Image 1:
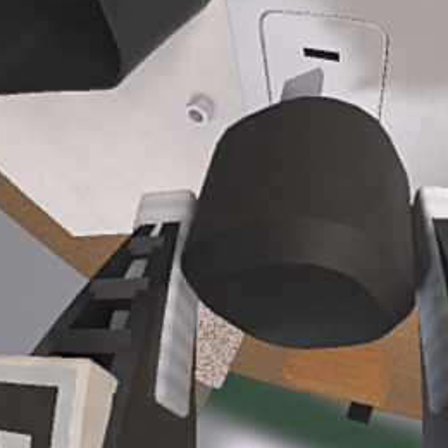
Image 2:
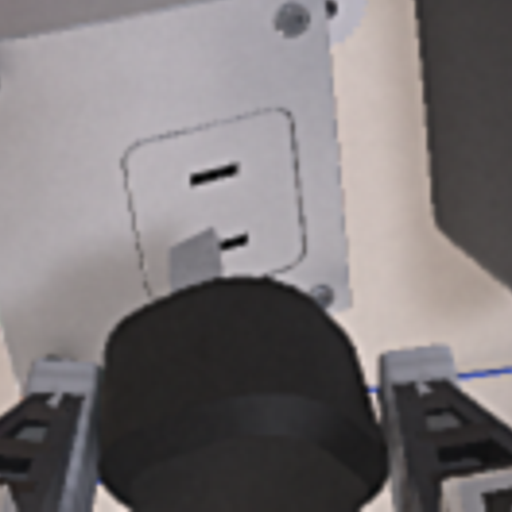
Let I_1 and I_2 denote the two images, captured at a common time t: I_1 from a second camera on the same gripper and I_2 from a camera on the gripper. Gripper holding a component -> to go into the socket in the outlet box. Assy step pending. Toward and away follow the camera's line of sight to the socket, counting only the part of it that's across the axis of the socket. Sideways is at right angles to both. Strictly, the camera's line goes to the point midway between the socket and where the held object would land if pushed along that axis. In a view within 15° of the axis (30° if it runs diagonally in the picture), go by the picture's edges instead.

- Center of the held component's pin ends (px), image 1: [322, 104]
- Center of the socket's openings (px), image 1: [322, 82]
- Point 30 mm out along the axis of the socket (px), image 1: [253, 192]
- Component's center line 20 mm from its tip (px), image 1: [312, 189]
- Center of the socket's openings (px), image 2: [219, 210]
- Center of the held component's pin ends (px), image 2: [220, 269]
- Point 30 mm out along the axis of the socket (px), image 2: [312, 337]
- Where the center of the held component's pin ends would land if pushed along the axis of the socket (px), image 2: [196, 230]
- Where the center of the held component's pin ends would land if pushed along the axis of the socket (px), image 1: [340, 75]
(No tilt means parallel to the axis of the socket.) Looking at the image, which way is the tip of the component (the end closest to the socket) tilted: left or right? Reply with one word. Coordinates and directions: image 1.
left
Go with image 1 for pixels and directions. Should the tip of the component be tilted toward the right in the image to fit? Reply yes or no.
yes
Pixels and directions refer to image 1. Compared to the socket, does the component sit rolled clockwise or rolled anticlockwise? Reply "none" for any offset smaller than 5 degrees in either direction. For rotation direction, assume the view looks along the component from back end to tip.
Anticlockwise
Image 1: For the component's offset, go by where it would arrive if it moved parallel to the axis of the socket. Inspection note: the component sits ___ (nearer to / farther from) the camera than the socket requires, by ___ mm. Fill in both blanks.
Nearer to, 3.7 mm
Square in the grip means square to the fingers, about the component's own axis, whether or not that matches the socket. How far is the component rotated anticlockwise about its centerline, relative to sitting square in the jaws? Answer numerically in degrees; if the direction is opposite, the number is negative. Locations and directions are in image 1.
+28
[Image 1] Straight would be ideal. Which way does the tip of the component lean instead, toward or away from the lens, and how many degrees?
Away from the lens, 8°
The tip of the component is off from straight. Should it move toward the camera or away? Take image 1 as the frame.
toward
